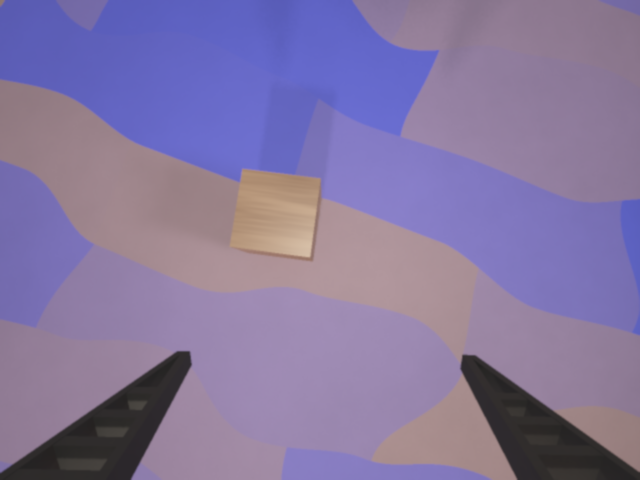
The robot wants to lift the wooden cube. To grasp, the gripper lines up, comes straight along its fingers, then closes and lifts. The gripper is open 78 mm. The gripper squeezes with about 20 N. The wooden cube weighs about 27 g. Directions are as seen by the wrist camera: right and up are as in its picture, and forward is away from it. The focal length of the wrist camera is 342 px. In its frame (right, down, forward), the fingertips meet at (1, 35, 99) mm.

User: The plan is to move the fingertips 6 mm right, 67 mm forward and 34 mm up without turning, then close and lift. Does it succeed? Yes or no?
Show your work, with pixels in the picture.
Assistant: Open fingertips: (254, 240) and (415, 241)
Their height above the table: 19 mm
Way in: a finger hits the wooden cube at (246, 247).
Answer: No
